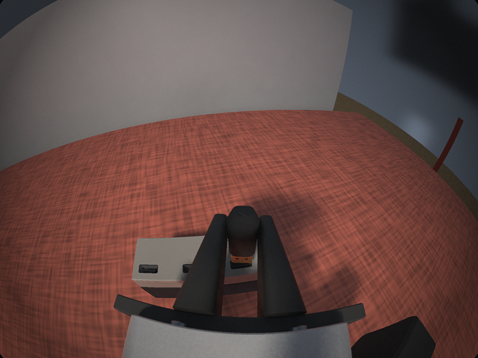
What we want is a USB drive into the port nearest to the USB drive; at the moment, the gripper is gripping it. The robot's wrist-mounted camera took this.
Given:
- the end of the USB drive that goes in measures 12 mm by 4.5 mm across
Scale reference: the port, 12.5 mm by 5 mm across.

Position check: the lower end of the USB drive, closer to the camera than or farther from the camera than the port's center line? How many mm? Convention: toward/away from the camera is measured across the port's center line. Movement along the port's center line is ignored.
0 mm
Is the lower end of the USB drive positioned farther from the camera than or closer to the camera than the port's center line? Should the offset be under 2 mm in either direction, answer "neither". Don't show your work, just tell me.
neither
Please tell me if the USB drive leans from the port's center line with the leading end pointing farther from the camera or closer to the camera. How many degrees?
closer, 3 degrees
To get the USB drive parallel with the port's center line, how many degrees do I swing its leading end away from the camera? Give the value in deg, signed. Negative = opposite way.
3
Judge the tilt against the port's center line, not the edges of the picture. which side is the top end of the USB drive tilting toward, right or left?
left
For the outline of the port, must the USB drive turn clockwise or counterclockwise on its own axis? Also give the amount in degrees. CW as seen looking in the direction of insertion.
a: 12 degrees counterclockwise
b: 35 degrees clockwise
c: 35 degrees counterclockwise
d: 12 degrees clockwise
a
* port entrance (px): [240, 263]
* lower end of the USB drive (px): [241, 259]
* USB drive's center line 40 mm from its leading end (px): [243, 217]
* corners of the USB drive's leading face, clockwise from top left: [231, 256], [251, 256], [251, 263], [231, 262]
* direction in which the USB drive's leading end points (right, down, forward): [0.00, 0.79, 0.61]
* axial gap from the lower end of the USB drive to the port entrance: 7 mm
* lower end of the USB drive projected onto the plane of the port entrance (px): [241, 263]
